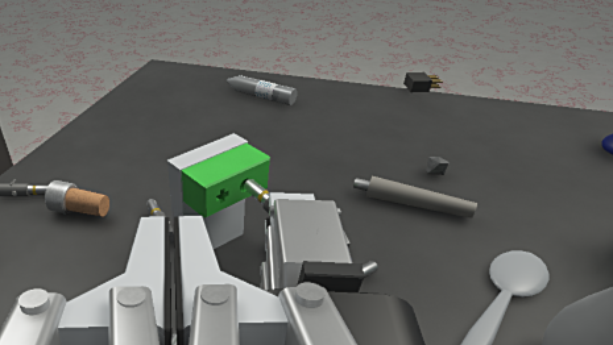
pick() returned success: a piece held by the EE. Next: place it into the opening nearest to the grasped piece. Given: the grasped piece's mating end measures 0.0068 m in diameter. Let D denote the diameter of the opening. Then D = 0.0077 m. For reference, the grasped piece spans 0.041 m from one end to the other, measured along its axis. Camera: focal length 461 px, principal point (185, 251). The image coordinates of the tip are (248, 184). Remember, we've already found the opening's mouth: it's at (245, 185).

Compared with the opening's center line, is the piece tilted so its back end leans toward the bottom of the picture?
yes
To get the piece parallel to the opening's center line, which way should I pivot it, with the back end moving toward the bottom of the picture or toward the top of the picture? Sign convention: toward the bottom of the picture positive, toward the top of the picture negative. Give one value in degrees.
-5
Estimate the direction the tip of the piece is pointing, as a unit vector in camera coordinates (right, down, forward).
[-0.54, -0.60, 0.59]
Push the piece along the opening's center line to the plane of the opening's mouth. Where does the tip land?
(245, 182)
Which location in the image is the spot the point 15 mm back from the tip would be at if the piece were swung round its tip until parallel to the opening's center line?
(268, 197)
